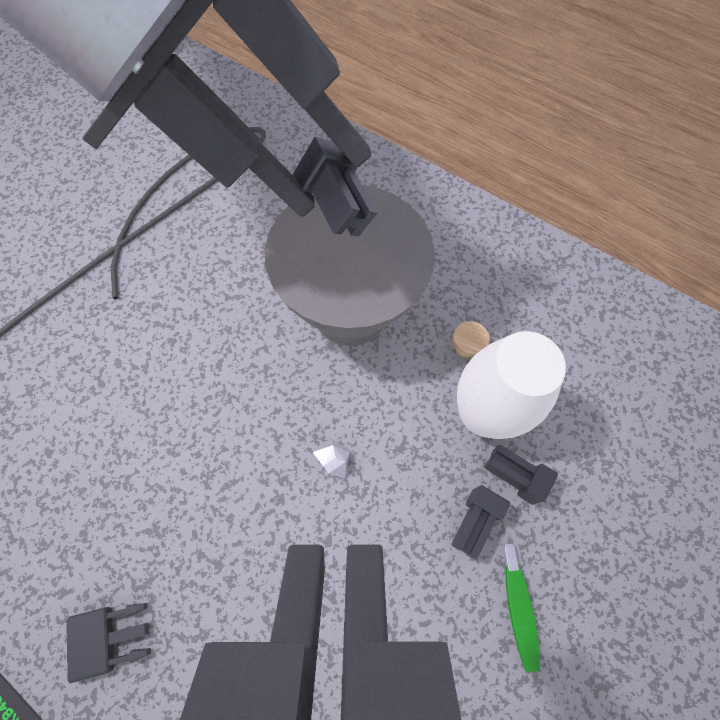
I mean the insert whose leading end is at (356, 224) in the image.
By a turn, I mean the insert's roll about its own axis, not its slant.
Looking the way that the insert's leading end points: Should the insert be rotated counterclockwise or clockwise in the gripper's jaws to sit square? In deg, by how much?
20° counterclockwise
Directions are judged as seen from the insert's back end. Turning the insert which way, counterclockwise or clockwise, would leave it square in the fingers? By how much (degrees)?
20° counterclockwise
